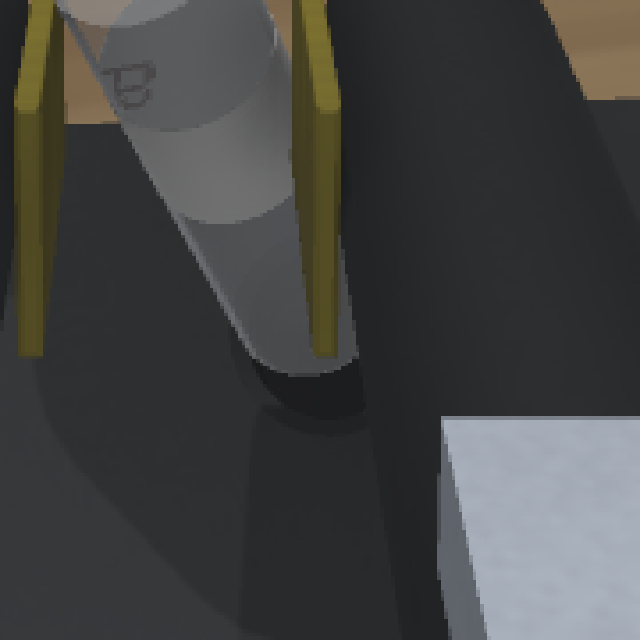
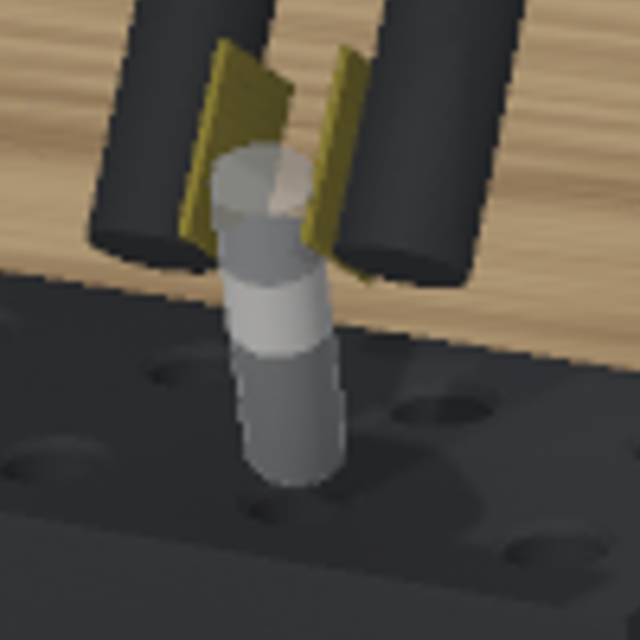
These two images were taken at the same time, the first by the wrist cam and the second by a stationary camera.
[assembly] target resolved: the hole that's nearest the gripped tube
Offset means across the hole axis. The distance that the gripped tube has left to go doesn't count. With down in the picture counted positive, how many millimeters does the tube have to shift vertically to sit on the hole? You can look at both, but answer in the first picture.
0.8 mm

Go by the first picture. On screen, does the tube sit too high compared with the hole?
Yes

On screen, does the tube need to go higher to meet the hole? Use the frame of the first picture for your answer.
No

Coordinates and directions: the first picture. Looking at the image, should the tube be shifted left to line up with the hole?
No

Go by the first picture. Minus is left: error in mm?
-0.6 mm

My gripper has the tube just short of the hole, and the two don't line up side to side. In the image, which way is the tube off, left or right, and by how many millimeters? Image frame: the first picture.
Left, 0.6 mm

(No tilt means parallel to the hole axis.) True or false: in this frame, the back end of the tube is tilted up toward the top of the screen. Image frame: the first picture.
True

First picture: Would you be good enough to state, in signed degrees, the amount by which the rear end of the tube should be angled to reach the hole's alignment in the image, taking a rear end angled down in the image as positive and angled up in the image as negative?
+21°

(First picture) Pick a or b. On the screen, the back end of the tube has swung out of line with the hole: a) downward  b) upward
b

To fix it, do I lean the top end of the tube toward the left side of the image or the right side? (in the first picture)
Right side

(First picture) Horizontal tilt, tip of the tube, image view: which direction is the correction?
Left
